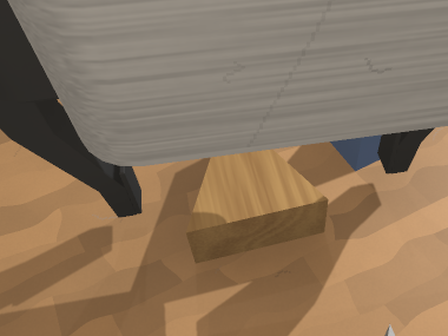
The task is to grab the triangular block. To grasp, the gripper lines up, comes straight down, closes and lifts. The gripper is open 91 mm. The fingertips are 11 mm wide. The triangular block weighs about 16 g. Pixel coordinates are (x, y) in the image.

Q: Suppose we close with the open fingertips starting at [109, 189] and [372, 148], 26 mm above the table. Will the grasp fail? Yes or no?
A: Yes
